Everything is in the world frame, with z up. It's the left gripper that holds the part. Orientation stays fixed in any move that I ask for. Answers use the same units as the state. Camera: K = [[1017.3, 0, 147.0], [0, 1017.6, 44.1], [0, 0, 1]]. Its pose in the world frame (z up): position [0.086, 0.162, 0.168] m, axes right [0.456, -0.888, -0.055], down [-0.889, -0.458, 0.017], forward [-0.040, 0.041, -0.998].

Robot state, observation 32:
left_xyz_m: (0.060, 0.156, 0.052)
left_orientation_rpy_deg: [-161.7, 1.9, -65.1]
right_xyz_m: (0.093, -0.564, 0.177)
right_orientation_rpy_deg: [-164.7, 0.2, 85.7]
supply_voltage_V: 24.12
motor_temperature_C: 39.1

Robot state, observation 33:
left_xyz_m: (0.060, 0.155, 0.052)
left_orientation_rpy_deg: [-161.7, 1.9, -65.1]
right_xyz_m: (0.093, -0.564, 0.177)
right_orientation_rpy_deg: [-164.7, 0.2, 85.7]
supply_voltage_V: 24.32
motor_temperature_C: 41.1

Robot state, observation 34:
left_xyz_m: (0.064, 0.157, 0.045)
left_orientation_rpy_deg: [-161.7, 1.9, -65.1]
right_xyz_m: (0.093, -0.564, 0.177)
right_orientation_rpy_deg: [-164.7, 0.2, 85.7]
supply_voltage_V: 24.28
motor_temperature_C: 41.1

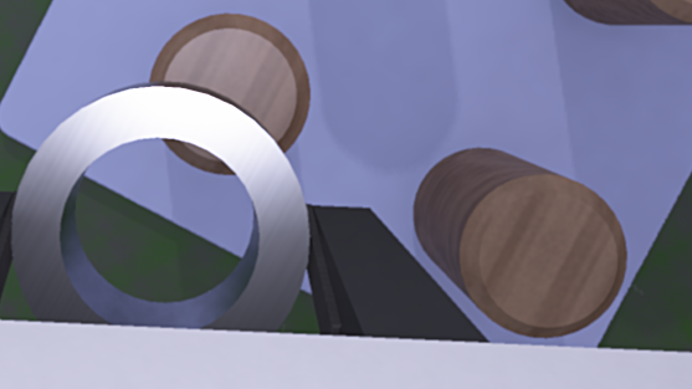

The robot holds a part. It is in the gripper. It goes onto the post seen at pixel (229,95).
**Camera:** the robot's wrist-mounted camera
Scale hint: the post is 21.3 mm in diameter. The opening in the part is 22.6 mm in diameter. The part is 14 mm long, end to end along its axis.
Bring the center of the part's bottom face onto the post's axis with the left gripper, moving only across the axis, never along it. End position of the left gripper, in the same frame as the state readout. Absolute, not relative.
(0.081, 0.156, 0.045)
